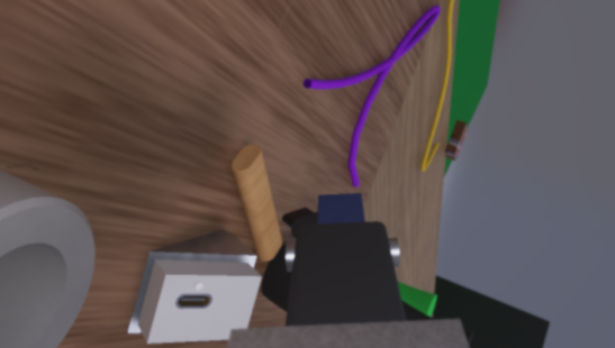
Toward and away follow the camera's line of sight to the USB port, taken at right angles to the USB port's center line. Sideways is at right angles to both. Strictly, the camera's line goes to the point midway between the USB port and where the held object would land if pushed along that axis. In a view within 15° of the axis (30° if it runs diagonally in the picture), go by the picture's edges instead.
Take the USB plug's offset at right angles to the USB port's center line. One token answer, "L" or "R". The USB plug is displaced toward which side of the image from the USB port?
R
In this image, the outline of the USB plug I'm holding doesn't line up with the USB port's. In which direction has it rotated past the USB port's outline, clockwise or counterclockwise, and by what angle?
Counterclockwise, 21.9°.
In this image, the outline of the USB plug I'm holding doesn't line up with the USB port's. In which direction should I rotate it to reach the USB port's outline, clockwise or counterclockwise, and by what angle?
Clockwise, 21.9°.
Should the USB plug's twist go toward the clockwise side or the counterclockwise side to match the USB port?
clockwise
